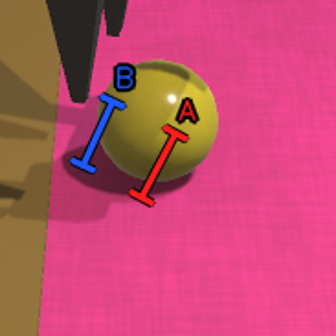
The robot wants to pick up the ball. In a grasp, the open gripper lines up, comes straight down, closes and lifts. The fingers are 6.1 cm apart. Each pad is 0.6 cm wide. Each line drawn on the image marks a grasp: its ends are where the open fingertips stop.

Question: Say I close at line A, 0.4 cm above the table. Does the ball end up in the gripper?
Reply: Yes
